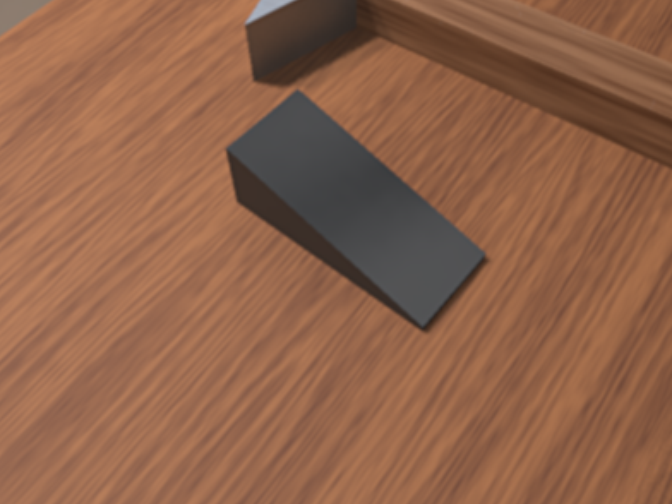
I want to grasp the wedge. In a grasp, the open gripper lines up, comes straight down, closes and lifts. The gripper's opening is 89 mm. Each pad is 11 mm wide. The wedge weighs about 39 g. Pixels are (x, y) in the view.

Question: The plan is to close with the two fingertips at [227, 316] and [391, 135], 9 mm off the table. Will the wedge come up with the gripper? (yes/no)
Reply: yes
